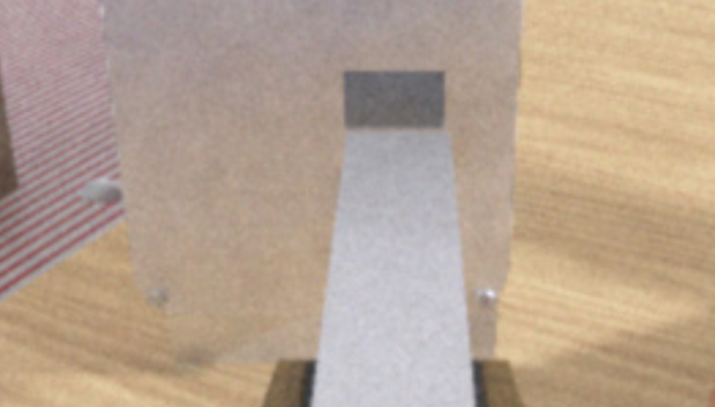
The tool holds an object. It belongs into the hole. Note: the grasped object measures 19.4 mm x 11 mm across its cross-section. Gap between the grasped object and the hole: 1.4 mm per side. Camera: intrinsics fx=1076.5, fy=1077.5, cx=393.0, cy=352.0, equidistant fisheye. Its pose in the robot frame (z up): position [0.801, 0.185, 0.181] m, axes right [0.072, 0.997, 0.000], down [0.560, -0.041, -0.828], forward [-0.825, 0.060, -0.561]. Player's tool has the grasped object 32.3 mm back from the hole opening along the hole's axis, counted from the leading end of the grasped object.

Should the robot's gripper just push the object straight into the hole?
Yes. It's lined up and straight, so slide it straight in.
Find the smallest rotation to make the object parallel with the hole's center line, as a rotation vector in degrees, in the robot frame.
[0, 0, 1]
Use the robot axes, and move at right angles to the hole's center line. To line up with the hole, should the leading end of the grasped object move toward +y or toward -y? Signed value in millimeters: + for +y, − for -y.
-0.8
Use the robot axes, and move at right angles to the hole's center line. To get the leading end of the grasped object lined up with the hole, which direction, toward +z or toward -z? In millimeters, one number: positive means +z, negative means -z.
-0.7
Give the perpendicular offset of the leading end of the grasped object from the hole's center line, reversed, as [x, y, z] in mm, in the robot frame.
[-0.1, -0.8, -0.7]
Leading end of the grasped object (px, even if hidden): [398, 156]
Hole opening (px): [394, 100]
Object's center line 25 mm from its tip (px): [397, 215]
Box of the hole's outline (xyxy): [342, 71, 445, 129]
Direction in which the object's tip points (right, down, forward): [0.01, -0.56, 0.83]
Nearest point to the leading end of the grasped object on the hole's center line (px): [394, 160]
